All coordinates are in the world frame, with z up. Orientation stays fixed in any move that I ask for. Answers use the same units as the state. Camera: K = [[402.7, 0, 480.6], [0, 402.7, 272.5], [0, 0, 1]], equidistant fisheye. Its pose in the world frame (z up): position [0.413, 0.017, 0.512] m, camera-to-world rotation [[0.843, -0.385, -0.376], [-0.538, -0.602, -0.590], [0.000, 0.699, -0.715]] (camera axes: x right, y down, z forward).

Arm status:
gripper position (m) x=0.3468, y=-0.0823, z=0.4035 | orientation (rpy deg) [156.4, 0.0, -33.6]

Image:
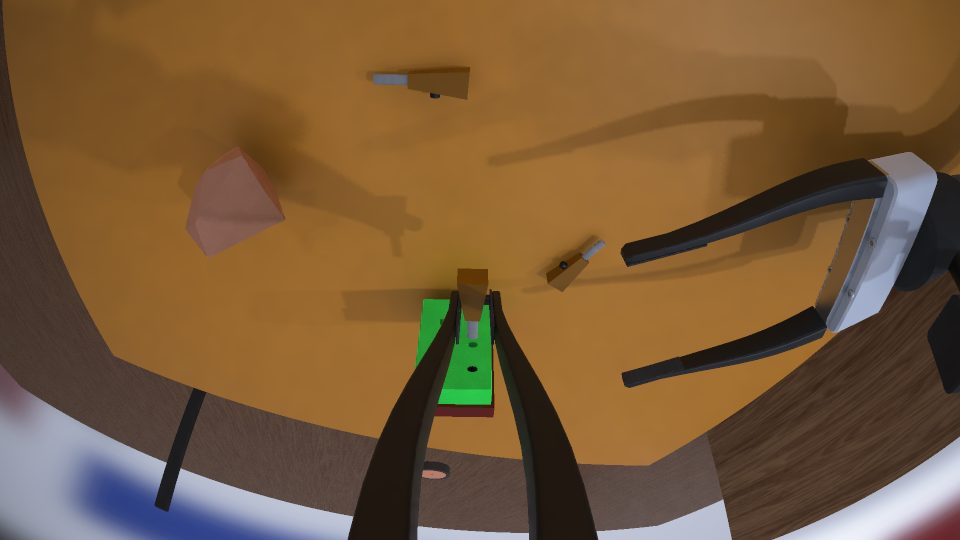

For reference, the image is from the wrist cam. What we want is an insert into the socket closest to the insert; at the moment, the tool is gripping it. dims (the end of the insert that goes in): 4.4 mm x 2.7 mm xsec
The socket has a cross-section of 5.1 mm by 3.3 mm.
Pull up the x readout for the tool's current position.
0.3468 m
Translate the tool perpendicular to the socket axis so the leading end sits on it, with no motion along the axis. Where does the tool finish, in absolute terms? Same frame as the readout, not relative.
x=0.3468, y=-0.0823, z=0.4035
